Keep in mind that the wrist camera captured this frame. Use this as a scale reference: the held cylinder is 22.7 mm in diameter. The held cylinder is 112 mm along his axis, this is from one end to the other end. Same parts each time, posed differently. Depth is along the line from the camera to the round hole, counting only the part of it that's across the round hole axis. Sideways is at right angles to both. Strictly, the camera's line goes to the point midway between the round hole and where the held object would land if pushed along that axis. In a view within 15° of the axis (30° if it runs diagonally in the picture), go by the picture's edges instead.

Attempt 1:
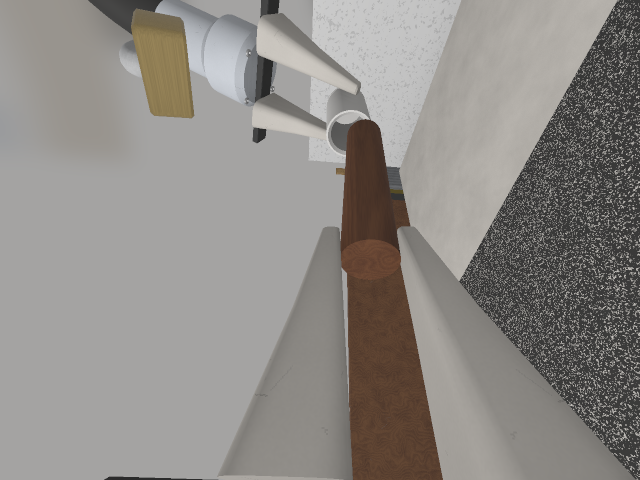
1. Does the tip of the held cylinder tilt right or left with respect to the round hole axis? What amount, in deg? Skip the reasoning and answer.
4° right
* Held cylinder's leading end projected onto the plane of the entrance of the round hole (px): [363, 135]
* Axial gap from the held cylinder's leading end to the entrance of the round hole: 1 mm

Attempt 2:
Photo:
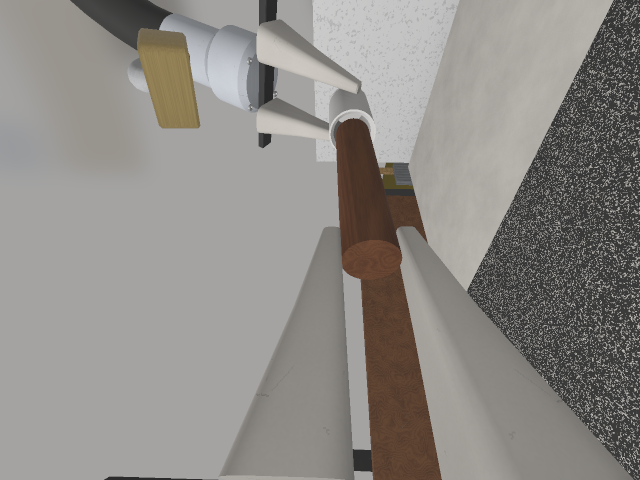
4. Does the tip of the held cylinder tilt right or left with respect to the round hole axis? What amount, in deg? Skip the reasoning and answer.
0°
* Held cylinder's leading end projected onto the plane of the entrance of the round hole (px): [352, 134]
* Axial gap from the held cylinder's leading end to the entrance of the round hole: 2 mm

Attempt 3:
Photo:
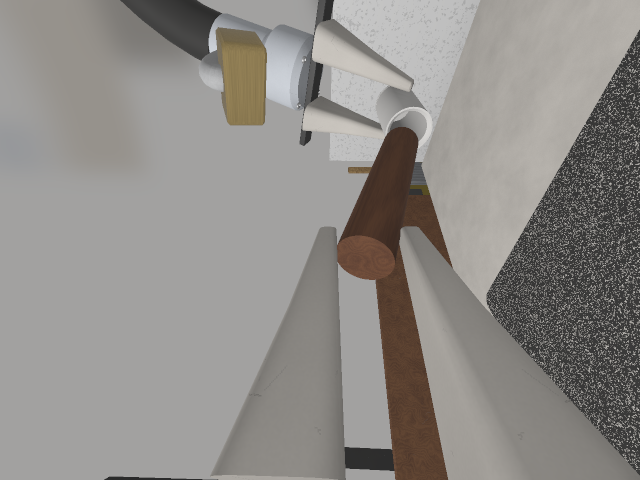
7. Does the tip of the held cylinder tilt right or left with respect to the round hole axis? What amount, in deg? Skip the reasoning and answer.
14° right
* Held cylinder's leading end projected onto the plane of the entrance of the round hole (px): [396, 135]
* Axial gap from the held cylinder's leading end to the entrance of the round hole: 14 mm

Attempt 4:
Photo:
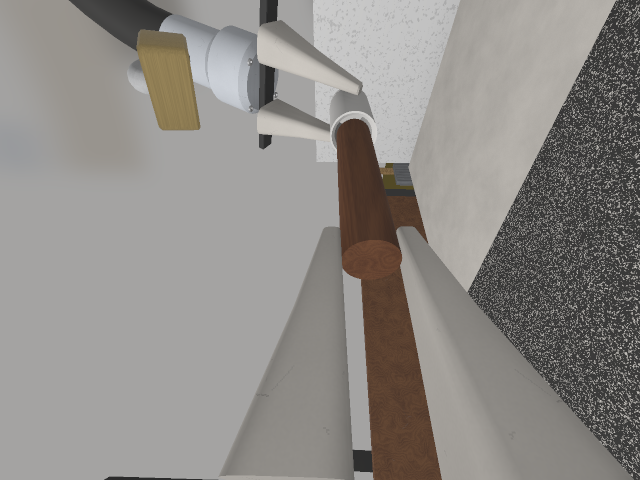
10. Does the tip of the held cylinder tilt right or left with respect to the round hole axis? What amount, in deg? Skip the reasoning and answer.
0°
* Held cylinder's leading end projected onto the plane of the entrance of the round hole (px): [353, 135]
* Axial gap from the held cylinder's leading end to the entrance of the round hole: 1 mm

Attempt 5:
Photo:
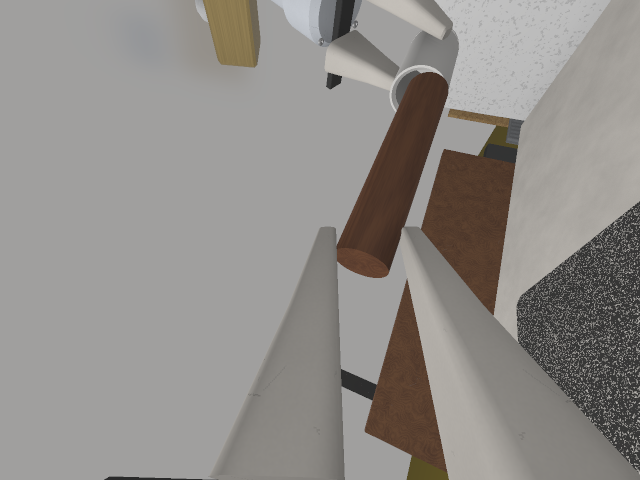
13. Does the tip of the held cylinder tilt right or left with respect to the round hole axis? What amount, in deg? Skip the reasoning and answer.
2° right
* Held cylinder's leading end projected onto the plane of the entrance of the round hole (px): [427, 91]
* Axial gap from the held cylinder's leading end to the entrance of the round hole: 2 mm
